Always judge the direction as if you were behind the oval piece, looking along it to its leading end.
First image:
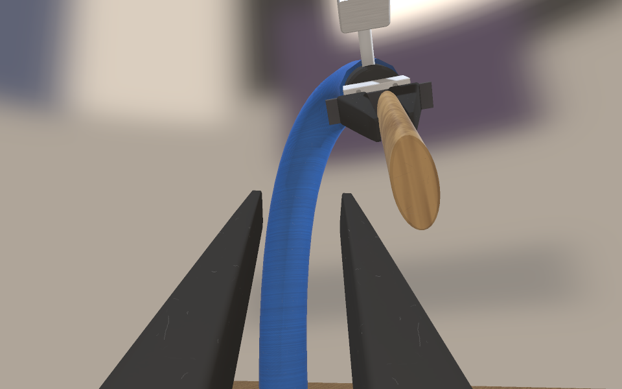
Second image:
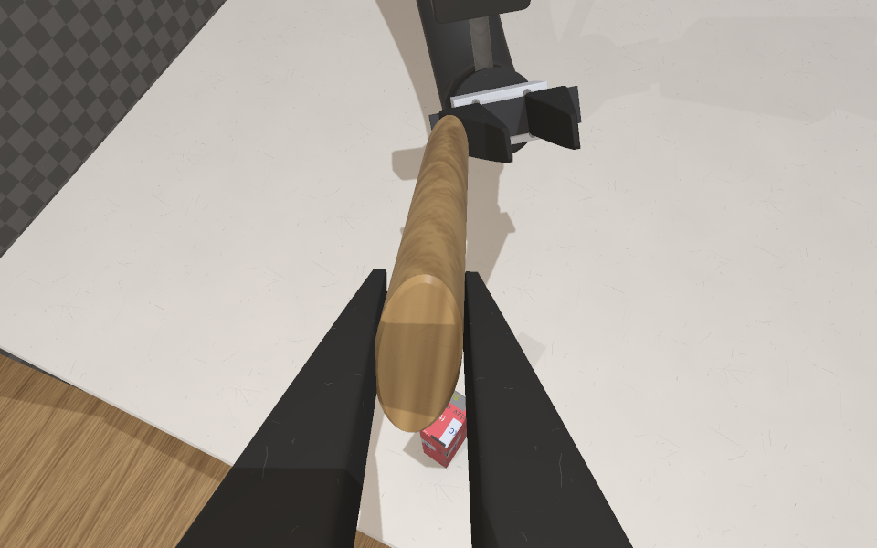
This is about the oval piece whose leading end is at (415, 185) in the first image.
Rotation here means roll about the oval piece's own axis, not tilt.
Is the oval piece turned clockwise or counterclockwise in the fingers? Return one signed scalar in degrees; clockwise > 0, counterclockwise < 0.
+5
